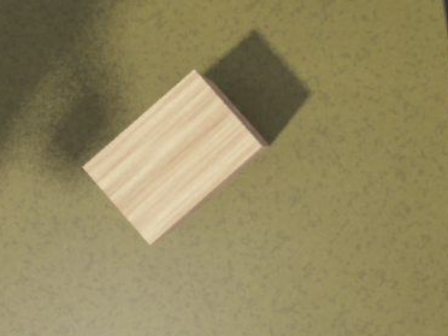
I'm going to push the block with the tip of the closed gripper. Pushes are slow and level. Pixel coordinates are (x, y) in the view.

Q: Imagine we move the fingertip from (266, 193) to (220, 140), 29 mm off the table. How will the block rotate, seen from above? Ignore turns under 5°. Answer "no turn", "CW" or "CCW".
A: CCW
